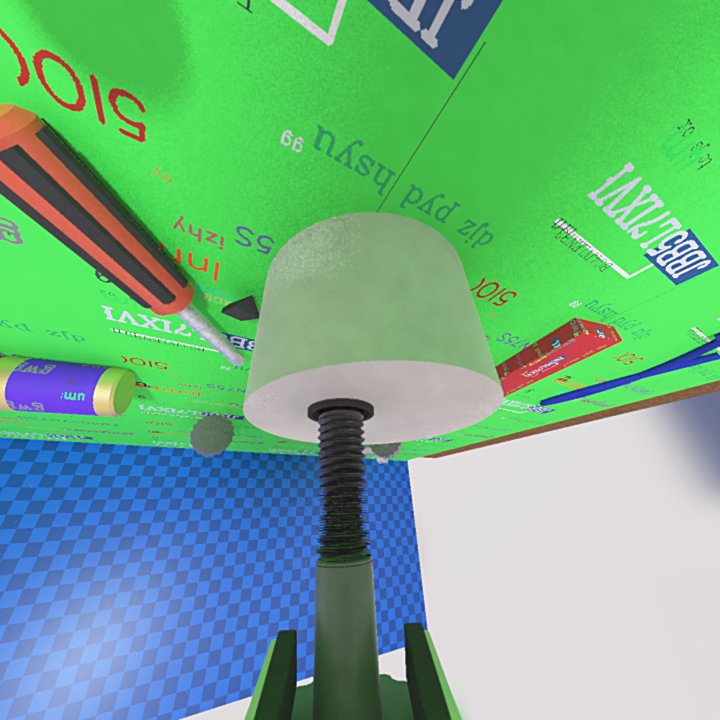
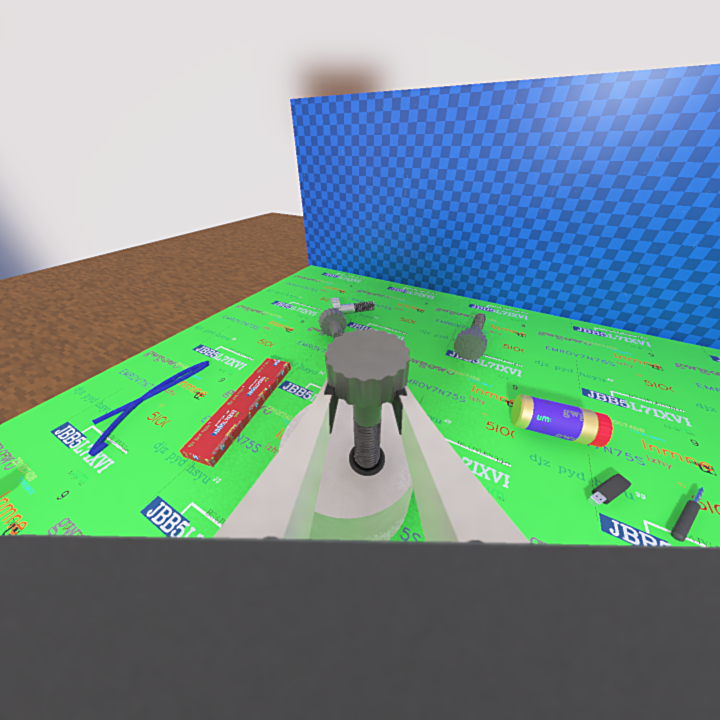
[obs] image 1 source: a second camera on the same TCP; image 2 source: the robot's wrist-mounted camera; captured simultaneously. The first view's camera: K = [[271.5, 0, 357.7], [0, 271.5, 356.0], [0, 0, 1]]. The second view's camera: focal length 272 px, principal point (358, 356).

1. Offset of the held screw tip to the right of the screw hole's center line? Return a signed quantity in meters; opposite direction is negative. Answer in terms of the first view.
0.0000
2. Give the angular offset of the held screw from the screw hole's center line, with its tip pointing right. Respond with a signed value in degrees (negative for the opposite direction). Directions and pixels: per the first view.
-1
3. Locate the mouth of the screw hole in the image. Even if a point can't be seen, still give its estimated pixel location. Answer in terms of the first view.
(341, 415)
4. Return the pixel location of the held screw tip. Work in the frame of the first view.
(340, 416)
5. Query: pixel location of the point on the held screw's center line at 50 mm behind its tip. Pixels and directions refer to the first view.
(344, 557)
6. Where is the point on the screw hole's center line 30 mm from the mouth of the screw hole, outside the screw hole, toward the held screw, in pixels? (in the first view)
(341, 492)
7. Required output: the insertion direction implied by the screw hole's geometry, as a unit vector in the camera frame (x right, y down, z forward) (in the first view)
[-0.04, -0.87, 0.50]
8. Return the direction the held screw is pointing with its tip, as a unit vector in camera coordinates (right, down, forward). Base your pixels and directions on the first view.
[-0.05, -0.87, 0.49]
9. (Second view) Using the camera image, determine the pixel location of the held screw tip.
(367, 457)
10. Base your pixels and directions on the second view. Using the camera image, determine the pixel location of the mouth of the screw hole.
(367, 457)
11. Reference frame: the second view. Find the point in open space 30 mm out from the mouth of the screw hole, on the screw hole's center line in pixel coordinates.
(367, 434)
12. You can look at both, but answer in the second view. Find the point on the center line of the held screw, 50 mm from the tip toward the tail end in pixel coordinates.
(367, 416)
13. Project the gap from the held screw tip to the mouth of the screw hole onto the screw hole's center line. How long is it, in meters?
0.0003 m
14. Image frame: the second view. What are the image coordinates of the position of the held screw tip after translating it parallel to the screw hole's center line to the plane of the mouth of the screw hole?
(367, 457)
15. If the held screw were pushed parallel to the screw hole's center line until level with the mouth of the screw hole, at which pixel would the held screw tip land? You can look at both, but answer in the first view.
(340, 415)
